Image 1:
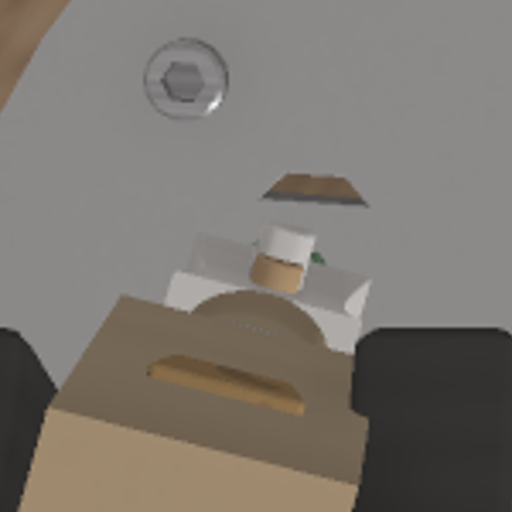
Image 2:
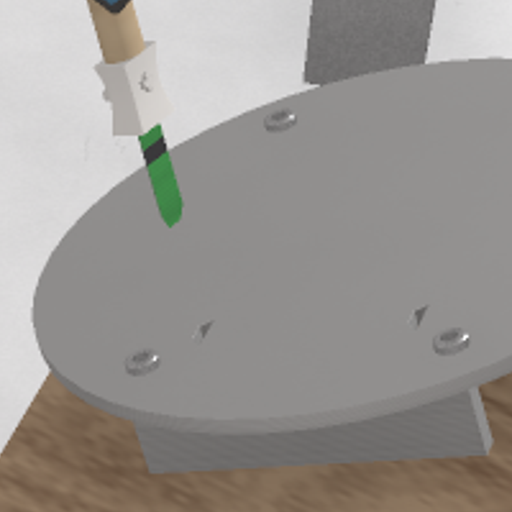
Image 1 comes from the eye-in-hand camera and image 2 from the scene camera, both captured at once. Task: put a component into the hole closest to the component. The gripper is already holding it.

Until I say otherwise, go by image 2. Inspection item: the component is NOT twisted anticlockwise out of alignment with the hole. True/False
True
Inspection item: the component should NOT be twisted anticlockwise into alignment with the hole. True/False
False
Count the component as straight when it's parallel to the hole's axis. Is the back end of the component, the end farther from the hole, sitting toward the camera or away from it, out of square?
Away from it
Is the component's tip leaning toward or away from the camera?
It's leaning toward the camera.
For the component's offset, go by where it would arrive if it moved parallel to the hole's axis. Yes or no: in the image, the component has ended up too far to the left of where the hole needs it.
No
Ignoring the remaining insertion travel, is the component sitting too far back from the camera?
Yes.
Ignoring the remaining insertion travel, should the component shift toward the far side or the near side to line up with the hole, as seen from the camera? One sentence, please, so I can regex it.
It should shift toward the near side.
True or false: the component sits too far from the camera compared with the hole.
True
